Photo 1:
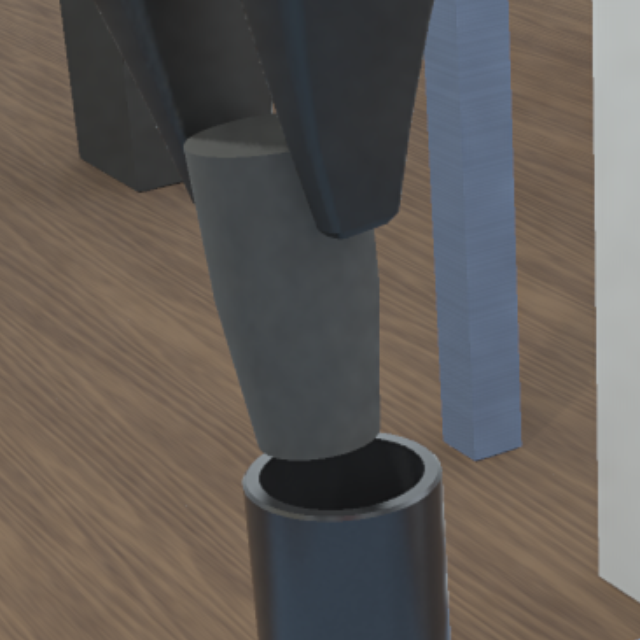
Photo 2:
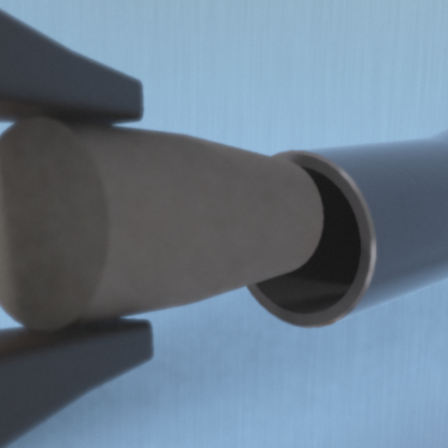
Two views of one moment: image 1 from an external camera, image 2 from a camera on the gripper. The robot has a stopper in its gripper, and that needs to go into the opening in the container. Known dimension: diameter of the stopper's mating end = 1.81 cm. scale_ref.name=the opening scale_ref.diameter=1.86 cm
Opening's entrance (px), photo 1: (341, 472)
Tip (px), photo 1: (319, 436)
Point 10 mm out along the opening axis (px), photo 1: (335, 389)
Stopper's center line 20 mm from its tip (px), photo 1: (293, 264)
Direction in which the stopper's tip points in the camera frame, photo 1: [0.13, 0.91, 0.40]
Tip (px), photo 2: (276, 216)
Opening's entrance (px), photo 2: (297, 240)
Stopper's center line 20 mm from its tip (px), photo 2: (155, 220)
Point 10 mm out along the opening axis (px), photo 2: (246, 252)
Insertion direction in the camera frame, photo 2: [0.55, -0.14, 0.82]
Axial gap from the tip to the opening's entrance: 3.4 mm
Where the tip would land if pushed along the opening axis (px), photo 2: (293, 213)
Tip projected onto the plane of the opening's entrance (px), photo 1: (321, 463)
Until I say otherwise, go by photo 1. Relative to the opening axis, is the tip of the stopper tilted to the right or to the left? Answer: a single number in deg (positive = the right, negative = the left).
4
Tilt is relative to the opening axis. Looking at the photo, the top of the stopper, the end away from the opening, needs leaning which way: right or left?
right
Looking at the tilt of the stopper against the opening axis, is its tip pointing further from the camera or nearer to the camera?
Nearer
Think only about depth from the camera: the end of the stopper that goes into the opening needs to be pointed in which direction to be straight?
Away from the camera
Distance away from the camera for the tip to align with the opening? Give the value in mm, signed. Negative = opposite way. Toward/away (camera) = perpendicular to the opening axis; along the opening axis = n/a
-2.6
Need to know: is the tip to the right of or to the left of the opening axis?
Left
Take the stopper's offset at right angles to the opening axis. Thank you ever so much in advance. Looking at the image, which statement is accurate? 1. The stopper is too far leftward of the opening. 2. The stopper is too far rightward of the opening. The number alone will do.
1
